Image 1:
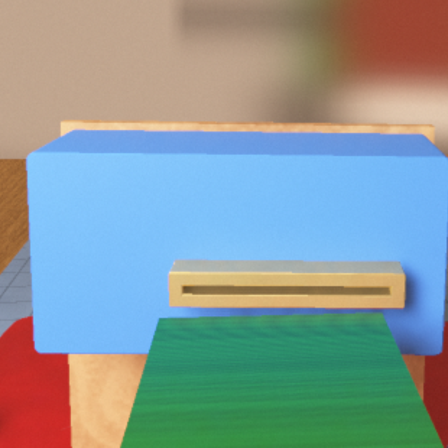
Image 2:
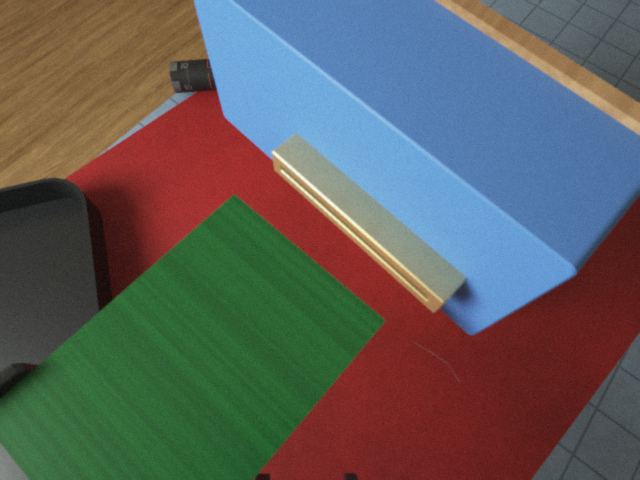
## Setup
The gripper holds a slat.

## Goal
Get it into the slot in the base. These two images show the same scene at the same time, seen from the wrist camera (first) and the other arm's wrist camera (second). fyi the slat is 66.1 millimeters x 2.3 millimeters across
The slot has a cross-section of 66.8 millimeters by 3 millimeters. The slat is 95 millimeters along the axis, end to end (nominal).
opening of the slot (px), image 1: (287, 290)
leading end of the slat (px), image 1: (271, 318)
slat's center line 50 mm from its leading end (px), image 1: (279, 409)
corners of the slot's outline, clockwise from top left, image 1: (182, 285), (391, 287), (391, 296), (182, 294)
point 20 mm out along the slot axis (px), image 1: (287, 318)
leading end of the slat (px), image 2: (305, 254)
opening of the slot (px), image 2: (350, 229)
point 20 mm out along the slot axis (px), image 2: (306, 269)
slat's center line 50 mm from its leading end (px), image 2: (189, 372)
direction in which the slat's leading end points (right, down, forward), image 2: [0.66, -0.67, 0.33]
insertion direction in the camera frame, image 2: [0.71, -0.64, 0.30]
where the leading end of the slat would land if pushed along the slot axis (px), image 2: (339, 223)
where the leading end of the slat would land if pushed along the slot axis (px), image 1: (273, 296)
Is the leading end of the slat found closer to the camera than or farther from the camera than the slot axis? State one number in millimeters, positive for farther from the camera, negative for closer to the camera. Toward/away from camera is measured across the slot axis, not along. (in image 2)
3
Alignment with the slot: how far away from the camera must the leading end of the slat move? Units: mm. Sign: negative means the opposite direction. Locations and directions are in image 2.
-3
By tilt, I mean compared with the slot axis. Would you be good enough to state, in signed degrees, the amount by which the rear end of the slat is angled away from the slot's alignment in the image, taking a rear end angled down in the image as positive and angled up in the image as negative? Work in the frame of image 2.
+3.1°
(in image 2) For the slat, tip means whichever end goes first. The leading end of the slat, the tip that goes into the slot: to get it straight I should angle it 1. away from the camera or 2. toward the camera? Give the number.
2
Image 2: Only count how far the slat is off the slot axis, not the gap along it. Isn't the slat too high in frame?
Yes
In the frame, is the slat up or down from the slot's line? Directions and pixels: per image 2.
It's up from the line in the frame.
